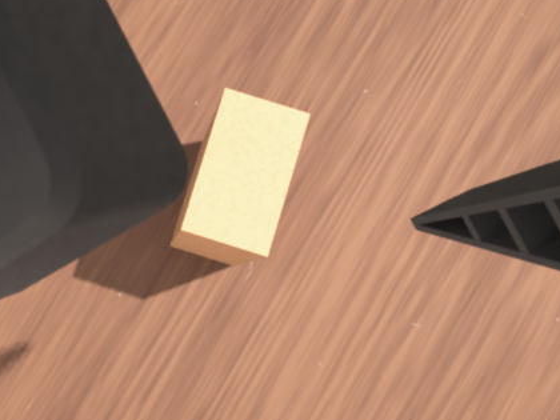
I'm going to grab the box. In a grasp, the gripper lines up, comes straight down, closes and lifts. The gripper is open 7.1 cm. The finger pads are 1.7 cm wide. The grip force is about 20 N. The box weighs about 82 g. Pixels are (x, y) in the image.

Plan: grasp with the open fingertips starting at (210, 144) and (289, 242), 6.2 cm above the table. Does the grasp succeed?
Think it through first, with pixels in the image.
Way in: a finger hits the box at (211, 132).
Answer: No.
